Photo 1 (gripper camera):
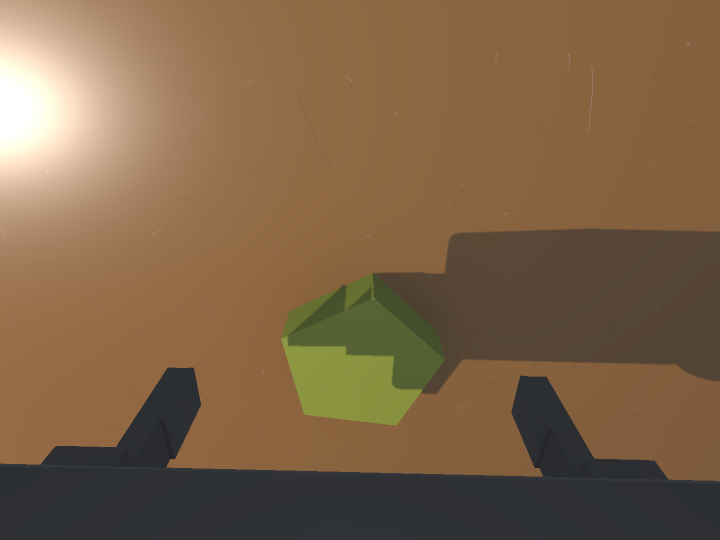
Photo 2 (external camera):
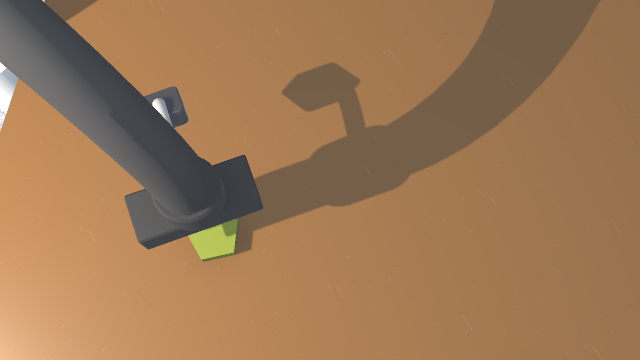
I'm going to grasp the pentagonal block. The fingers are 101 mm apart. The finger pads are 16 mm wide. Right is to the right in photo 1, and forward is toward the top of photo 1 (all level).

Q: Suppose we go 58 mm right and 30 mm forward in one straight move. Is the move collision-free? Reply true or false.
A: true
